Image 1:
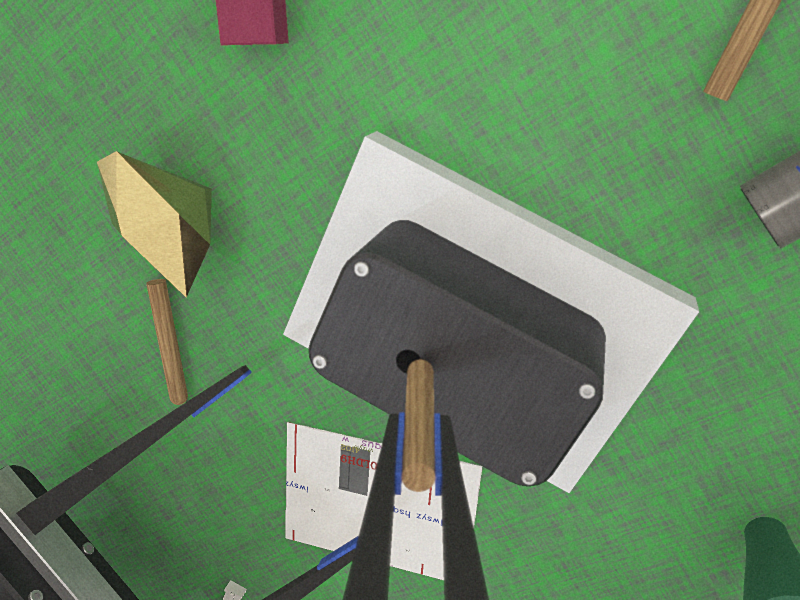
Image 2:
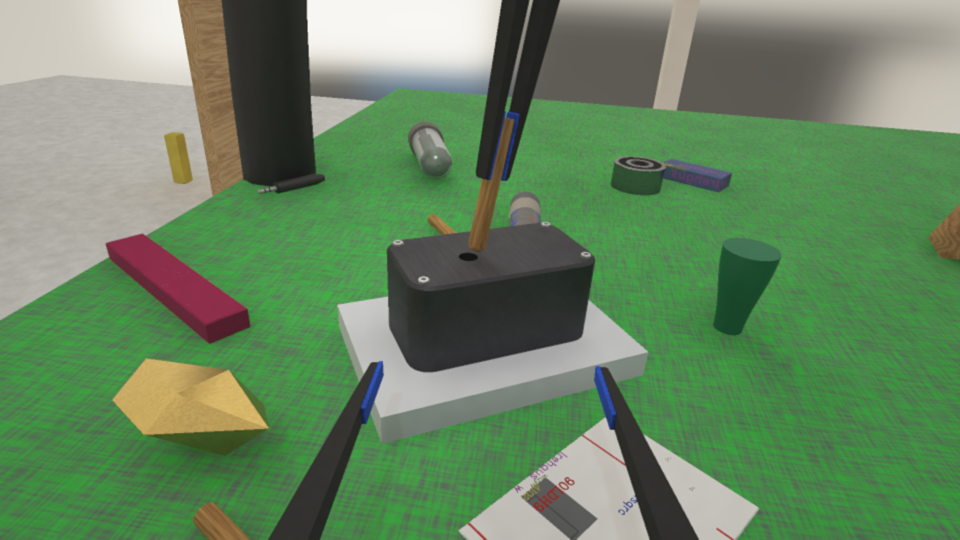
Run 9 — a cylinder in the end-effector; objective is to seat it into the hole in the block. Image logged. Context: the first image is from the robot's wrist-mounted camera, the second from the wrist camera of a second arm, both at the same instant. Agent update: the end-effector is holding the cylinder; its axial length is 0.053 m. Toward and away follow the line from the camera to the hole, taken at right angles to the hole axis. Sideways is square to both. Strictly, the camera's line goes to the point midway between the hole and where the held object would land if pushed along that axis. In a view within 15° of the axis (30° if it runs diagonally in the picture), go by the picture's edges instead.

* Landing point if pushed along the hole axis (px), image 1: [421, 364]
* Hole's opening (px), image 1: [408, 361]

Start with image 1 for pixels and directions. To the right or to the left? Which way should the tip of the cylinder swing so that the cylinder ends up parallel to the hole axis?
Right

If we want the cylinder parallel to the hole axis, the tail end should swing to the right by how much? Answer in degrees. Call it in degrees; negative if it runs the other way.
-12
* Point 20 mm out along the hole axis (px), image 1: [388, 395]

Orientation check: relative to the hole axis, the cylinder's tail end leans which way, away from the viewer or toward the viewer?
Toward
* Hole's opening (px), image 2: [468, 256]
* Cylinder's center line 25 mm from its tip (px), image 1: [419, 412]
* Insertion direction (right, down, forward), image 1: [0.27, -0.34, 0.90]
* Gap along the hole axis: 1.4 mm
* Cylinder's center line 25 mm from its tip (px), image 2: [489, 190]
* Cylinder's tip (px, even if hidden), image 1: [420, 366]
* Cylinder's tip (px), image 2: [475, 251]
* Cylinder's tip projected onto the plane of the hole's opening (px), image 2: [475, 254]
